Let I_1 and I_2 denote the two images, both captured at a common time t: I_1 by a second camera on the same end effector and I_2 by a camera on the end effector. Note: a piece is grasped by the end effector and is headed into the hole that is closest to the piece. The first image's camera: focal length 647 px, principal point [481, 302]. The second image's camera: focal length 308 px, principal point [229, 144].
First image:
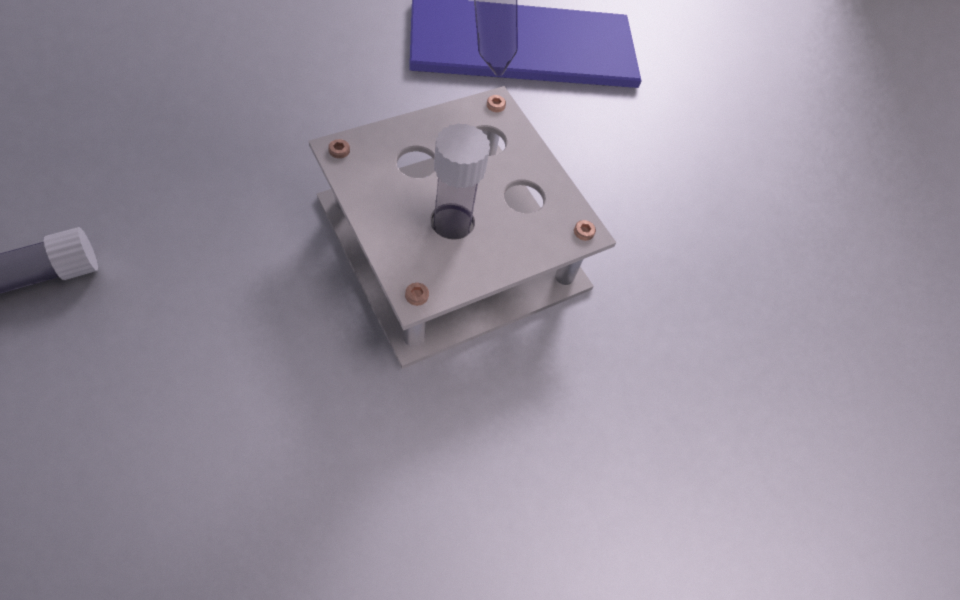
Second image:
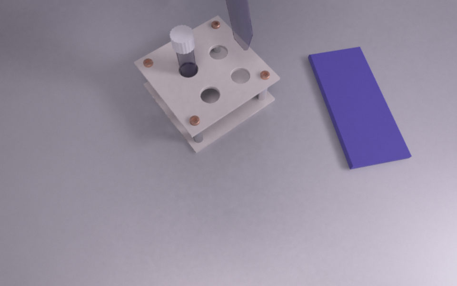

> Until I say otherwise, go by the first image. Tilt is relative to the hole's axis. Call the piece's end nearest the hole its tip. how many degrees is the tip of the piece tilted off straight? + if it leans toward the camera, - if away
-11°

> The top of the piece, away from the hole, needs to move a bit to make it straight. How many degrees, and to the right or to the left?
9° to the right

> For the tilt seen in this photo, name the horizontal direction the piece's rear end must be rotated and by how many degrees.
Right, 9°

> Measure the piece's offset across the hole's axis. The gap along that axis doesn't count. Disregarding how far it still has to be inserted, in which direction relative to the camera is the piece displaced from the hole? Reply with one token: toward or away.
away
